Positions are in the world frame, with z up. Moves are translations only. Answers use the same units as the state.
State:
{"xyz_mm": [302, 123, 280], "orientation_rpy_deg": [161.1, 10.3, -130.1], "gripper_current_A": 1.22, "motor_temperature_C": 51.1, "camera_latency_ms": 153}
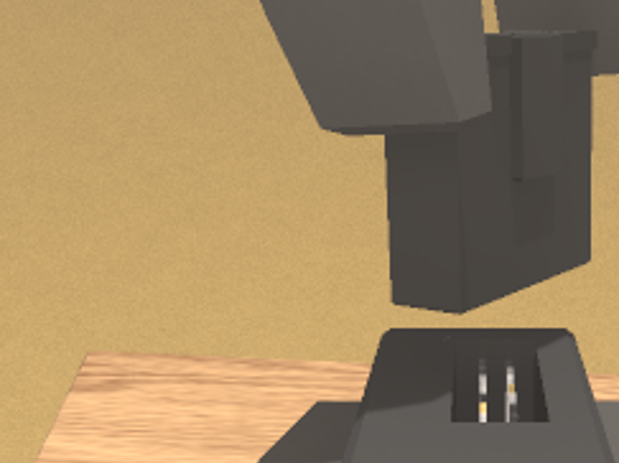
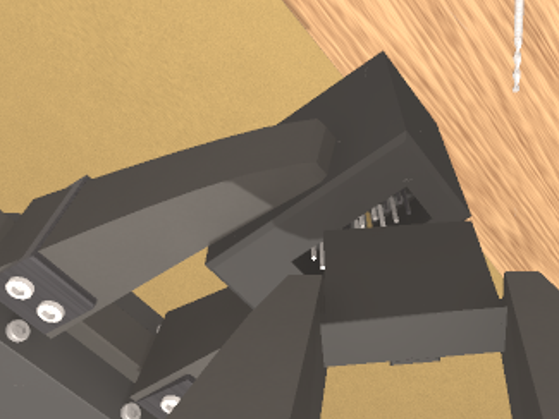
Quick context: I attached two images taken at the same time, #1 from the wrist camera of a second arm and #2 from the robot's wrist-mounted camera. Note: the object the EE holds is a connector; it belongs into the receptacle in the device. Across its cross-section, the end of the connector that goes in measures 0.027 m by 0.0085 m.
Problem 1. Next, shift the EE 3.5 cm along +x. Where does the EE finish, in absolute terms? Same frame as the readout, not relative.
[337, 123, 280]
